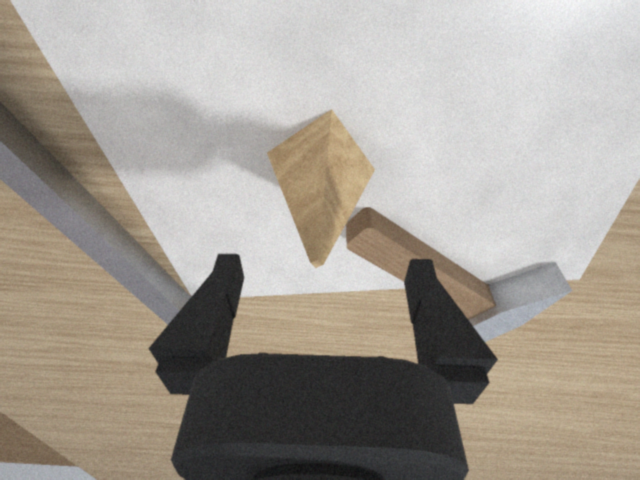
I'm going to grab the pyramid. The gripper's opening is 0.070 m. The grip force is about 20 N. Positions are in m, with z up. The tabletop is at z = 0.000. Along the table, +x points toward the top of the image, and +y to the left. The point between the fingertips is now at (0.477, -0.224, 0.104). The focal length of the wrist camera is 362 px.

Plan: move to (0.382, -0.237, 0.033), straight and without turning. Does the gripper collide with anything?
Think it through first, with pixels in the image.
Path of the gripper's tip: (324, 268) to (342, 281)
Height above the table: 0.104 m to 0.033 m
Nothing is in the way.
Answer: No

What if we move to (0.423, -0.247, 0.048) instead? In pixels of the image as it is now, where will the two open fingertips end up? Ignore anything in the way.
(306, 256) and (415, 259)

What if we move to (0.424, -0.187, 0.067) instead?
(205, 276) and (320, 280)

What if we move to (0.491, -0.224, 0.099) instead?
(239, 235) and (410, 239)
